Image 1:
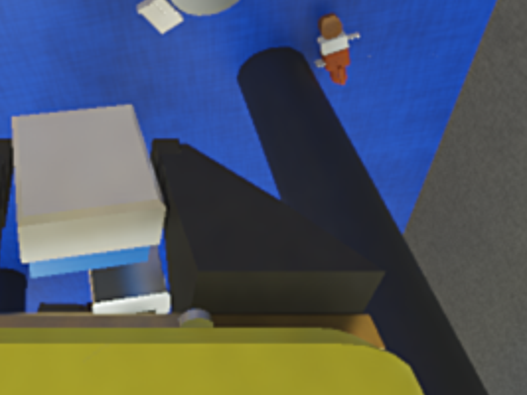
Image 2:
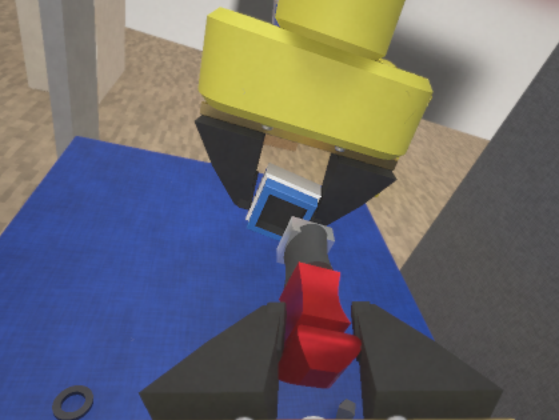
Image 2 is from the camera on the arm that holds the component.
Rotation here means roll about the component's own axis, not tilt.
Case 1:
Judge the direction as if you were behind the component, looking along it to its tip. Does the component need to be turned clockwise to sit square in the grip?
No

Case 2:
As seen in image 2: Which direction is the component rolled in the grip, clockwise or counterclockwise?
Clockwise
